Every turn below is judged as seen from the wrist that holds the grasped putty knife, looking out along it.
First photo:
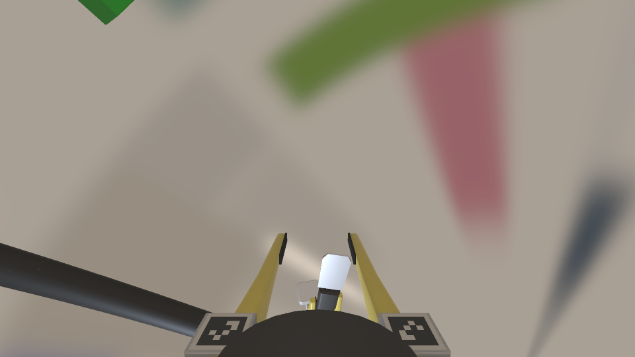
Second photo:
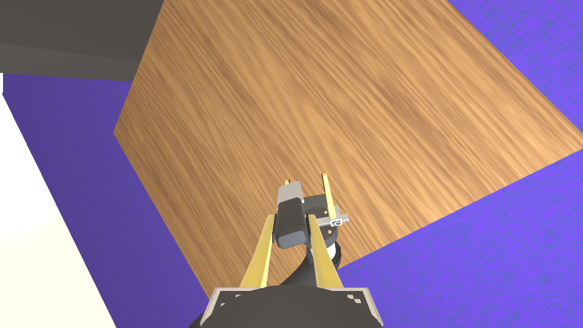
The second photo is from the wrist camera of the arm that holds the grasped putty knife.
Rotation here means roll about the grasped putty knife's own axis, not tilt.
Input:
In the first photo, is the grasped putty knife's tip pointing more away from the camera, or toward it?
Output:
toward
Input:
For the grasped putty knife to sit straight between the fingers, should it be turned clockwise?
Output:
yes
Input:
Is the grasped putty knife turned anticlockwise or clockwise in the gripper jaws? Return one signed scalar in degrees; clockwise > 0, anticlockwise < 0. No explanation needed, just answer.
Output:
-18
